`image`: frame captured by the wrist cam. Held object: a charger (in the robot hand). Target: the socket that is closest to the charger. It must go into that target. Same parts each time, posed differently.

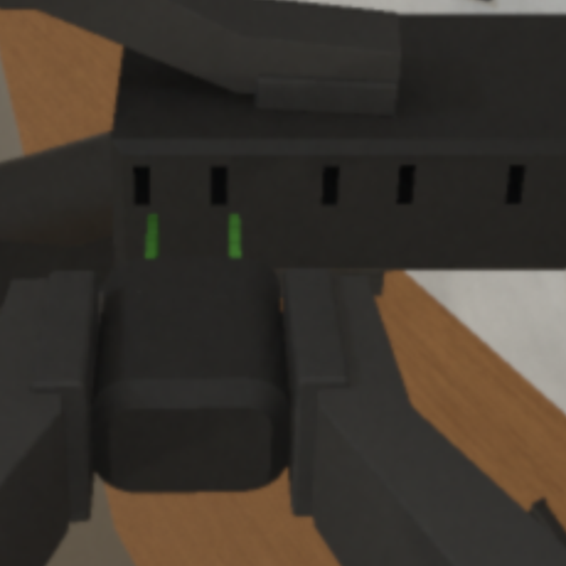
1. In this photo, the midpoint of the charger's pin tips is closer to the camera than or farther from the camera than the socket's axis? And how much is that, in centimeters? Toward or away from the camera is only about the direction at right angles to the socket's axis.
farther, 0.16 cm

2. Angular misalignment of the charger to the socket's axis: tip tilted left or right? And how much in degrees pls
0°

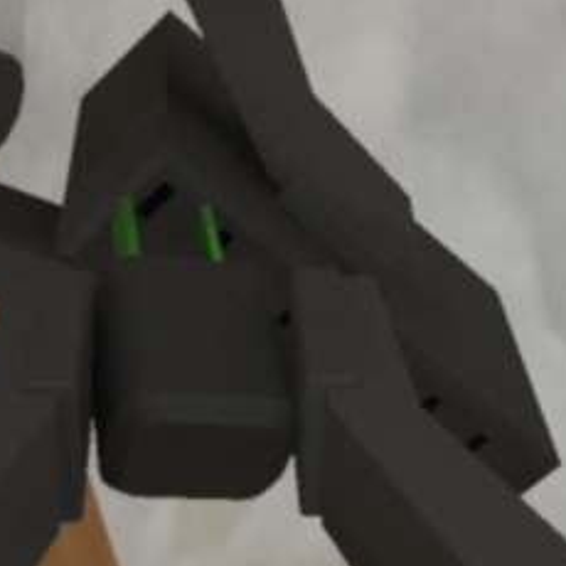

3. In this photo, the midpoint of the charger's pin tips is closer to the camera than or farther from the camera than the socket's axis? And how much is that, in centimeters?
closer, 0.28 cm

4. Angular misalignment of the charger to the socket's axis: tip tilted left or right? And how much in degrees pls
left, 8°

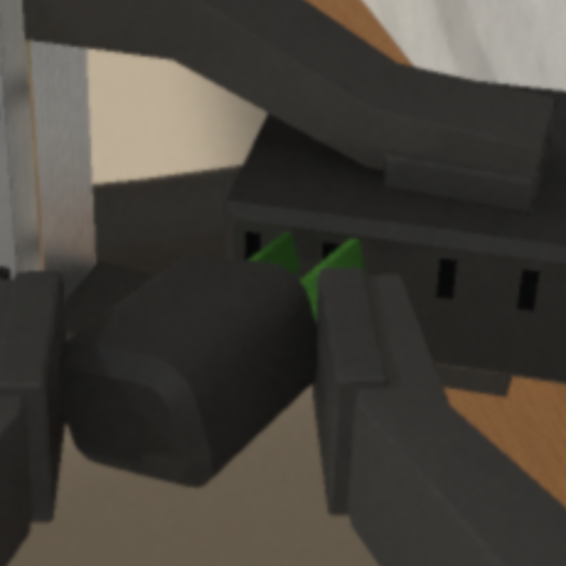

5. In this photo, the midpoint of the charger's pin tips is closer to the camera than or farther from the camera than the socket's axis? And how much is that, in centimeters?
closer, 0.54 cm

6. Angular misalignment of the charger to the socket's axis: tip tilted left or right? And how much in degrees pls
right, 22°

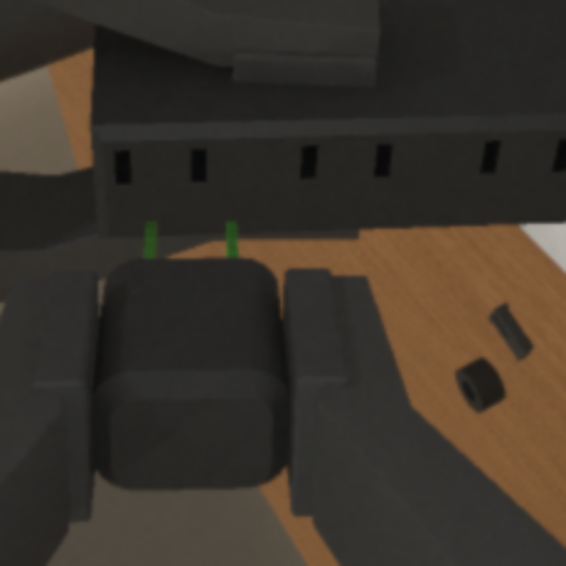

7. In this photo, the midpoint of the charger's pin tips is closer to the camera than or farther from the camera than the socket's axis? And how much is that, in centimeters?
farther, 0.11 cm

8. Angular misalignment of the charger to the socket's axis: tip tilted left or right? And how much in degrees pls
right, 1°

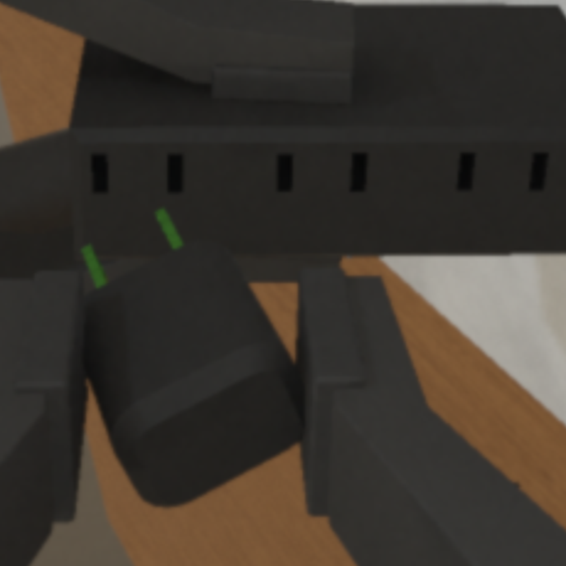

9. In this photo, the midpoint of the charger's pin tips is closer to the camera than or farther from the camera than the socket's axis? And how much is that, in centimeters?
farther, 0.25 cm

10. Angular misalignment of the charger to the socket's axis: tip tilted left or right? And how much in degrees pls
left, 16°
